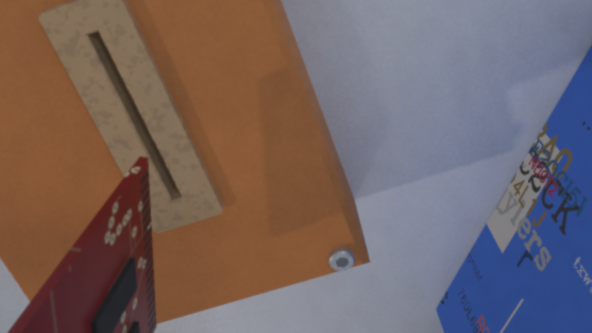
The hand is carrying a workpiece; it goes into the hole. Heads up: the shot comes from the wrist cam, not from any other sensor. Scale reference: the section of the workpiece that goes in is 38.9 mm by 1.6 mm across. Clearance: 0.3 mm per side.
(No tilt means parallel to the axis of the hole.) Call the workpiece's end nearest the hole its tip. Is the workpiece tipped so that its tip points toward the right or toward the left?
Its tip points toward the right.

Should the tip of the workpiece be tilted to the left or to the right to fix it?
The tip should be tilted to the left.

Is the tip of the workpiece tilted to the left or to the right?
The tip is tilted to the right.

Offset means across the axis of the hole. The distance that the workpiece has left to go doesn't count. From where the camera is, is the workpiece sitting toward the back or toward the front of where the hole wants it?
back

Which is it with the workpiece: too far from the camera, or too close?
Too far from the camera, 19 mm.

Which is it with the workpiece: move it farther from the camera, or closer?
Move it closer to the camera, 19 mm.

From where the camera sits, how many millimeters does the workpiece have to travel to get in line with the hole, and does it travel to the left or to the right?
8 mm, to the left

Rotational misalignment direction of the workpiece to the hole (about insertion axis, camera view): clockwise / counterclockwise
clockwise
